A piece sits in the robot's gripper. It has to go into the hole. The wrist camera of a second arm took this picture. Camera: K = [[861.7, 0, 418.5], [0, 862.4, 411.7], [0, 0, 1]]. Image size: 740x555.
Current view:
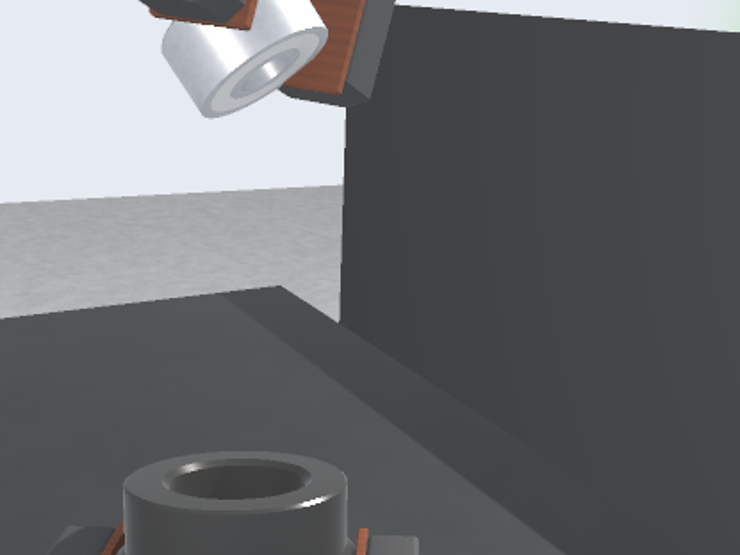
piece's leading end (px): (265, 74)
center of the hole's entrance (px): (238, 477)
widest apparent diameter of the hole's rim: 138 px
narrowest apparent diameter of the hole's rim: 37 px
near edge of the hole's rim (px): (237, 497)
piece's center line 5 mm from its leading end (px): (241, 36)
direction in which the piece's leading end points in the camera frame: [0.54, 0.83, 0.15]
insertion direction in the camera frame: [-0.04, 0.98, 0.20]
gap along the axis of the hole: 51 mm
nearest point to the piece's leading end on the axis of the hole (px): (235, 80)
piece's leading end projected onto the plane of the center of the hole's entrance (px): (265, 489)
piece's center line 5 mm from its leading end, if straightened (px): (265, 28)
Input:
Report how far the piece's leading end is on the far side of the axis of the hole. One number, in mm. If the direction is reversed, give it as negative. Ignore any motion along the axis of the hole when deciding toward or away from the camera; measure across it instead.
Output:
-6
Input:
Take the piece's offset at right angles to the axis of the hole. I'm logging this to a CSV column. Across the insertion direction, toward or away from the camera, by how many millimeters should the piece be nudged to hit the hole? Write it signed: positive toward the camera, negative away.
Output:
-6
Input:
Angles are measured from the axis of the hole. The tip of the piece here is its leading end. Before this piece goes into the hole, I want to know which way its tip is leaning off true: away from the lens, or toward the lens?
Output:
Toward the lens
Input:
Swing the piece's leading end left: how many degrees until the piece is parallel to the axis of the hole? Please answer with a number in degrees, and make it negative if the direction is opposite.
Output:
33.8
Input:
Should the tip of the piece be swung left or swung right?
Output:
It should be swung left.
